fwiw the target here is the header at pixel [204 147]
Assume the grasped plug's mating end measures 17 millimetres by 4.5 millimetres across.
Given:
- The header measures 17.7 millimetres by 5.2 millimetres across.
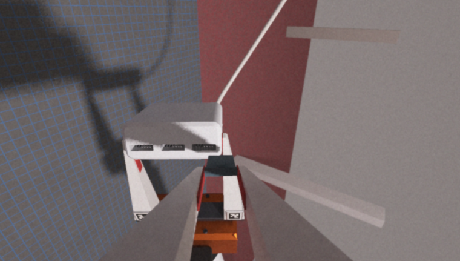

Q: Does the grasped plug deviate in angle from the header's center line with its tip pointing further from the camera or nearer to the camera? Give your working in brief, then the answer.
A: Tip at (220, 158)
20 mm back along its center line: (220, 167)
If it were straight, that would be at (220, 173)
The difference has a component of 6.3 px nearer to the camera
At about 1.47 px/mm, that's 6.3 / 1.47 = 4.3 mm
Its tail end leans asin(4.3 / 20) = 12° that way, so its tip points further from the camera
Answer: Further
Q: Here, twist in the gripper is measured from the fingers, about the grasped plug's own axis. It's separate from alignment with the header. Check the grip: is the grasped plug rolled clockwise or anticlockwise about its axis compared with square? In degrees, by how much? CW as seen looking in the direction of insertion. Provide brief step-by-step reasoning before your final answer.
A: Across its tip, its midline runs from (208, 158) to (233, 157)
Square in the fingers, that would run from (208, 158) to (233, 157)
So it's rolled about 0°
Answer: 0°
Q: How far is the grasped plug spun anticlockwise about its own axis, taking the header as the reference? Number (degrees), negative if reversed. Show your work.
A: Across its tip, its midline runs from (208, 158) to (233, 157)
Matched to the header, that would run from (208, 158) to (233, 157)
So it's rolled about 0°
Answer: 0
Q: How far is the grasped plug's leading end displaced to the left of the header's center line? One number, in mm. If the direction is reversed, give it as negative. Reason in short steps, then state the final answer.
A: Tip at (220, 158), header at (204, 147)
Gap along the axis ≈ 11.9 mm
Pushed straight in, it lands at (221, 150)
Its miss has a component of 17.1 px to the right
Scale that way ≈ 1.36 px/mm
Offset = 17.1 / 1.36 = 12.6 mm
Answer: -12.6
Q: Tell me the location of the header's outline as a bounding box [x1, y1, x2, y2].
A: [191, 143, 216, 150]
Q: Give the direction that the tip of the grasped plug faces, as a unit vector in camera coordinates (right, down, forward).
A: [-0.02, -0.10, 0.99]
